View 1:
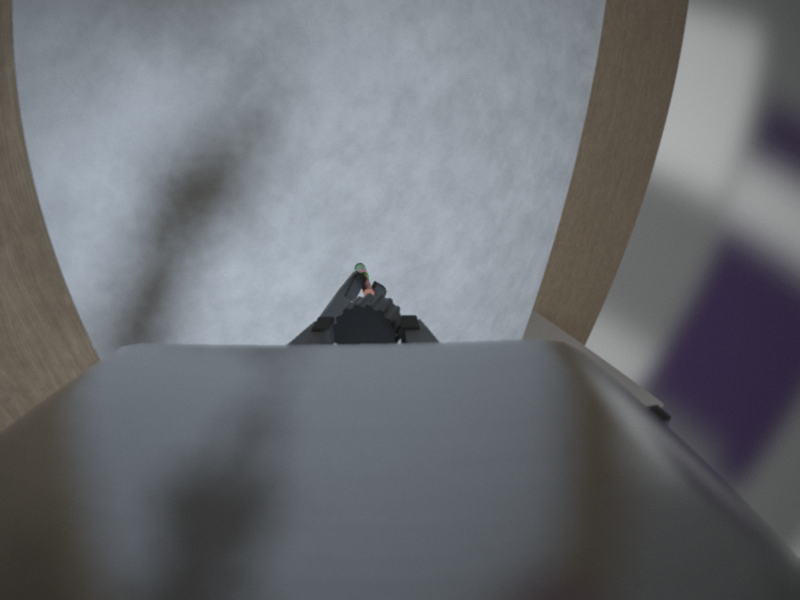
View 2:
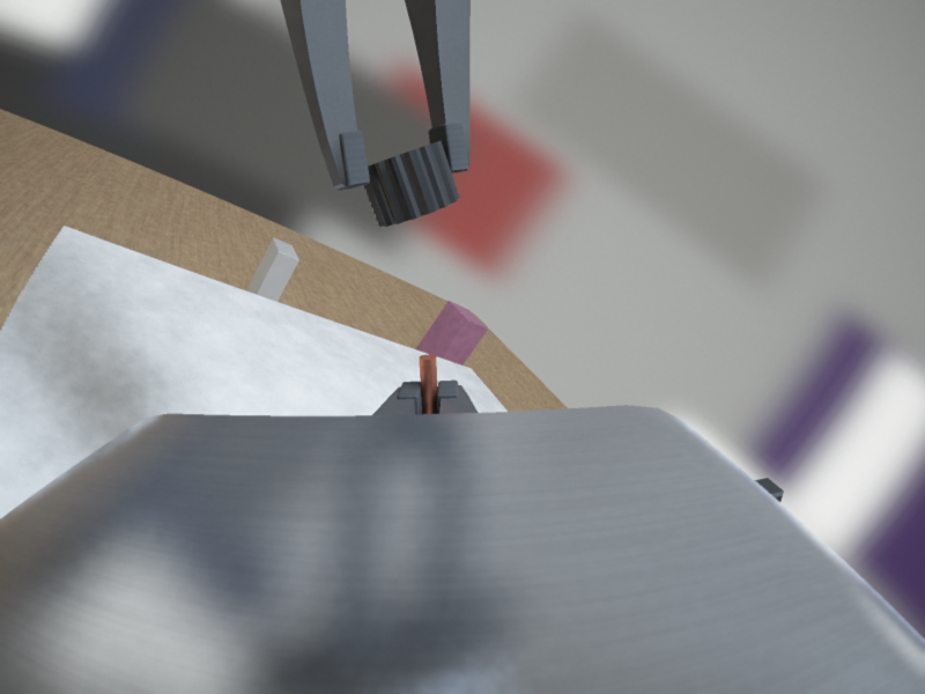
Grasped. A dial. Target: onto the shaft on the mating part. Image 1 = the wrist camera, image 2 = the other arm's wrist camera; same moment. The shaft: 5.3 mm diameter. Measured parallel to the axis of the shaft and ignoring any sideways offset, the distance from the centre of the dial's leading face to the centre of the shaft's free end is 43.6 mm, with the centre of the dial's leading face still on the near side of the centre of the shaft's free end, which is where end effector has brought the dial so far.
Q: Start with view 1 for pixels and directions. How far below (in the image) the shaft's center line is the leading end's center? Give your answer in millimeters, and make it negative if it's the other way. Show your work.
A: Leading end at (374, 322), shaft at (368, 293)
Gap along the axis ≈ 43.6 mm
Pushed straight on, it lands at (366, 295)
Its miss has a component of 1.5 px down in the image
Scale that way ≈ 1.91 px/mm
Offset = 1.5 / 1.91 = 0.8 mm
So: +0.8
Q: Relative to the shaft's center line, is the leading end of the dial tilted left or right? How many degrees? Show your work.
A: Leading end at (374, 322)
10 mm back along its center line: (368, 330)
If it were straight, that would be at (377, 330)
The difference has a component of 8.7 px left
At about 2.65 px/mm, that's 8.7 / 2.65 = 3.3 mm
Its back end leans asin(3.3 / 10) = 19° that way, so its leading end points right
So: Right, 19 degrees
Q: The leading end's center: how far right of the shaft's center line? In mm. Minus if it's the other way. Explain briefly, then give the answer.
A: Leading end at (374, 322), shaft at (368, 293)
Gap along the axis ≈ 43.6 mm
Pushed straight on, it lands at (366, 295)
Its miss has a component of 2.4 px left
Scale that way ≈ 1.97 px/mm
Offset = 2.4 / 1.97 = 1.2 mm
So: -1.2
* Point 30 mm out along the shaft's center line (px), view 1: (374, 310)
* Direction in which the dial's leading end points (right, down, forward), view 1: [0.17, -0.25, 0.95]
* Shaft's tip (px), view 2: (427, 356)
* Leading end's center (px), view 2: (418, 211)
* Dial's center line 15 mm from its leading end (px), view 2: (401, 161)
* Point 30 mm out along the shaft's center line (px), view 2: (423, 257)
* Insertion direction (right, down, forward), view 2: [0.03, 0.96, 0.28]
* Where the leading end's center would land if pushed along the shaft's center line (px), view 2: (425, 358)
